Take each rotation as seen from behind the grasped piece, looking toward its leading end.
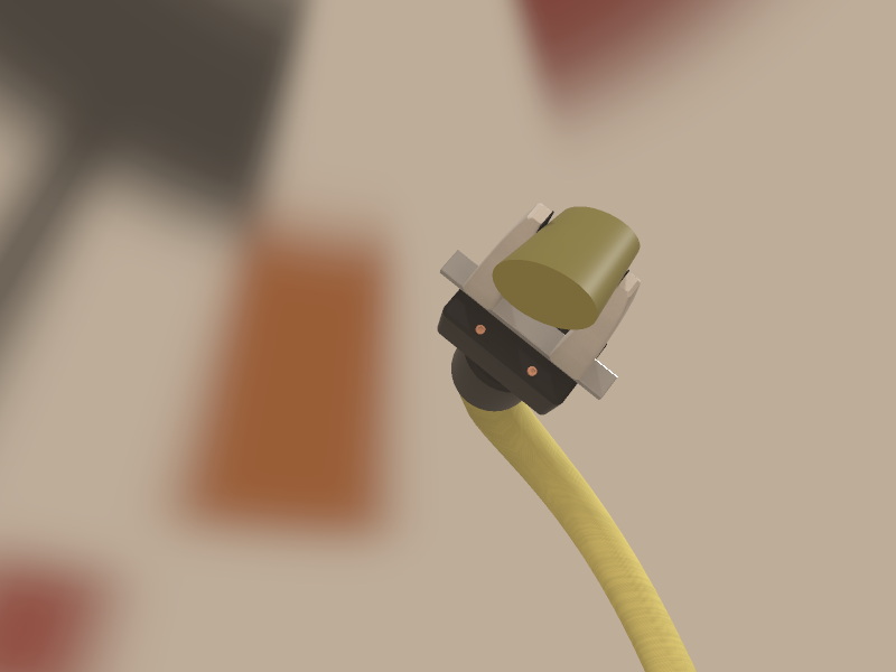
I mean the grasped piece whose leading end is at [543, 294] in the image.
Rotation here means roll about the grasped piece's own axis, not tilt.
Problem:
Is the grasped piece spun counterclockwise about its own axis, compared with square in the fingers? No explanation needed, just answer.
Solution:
No
